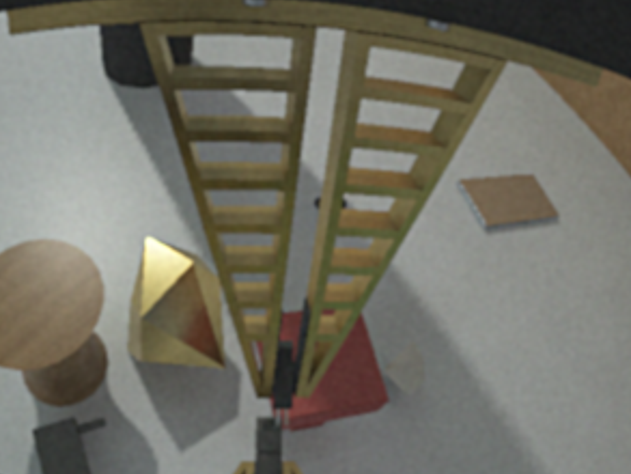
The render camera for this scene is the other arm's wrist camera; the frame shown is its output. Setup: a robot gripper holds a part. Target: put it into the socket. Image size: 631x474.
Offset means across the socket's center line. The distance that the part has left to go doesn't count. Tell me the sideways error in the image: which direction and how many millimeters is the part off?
Right, 4.1 mm
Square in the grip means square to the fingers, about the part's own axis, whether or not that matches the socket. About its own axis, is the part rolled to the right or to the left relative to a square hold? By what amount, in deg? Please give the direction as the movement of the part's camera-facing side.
Unclear from this view: somewhere between 33 deg left and 6 deg right. A closer look or another angle would help.
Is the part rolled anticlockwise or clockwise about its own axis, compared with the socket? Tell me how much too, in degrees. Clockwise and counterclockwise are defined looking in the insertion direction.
Hard to tell from this view: probably between 19 deg clockwise and 21 deg anticlockwise. A closer look or another angle would help.
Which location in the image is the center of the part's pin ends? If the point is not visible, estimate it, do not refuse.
(281, 421)
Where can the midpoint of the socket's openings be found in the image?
(269, 423)
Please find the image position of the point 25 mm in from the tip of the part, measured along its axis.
(283, 346)
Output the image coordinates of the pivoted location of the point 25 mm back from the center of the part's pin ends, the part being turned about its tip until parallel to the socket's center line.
(283, 346)
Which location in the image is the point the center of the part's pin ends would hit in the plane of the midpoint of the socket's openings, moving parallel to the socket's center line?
(281, 423)
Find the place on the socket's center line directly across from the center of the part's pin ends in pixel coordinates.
(269, 422)
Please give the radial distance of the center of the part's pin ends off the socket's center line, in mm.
4.2 mm
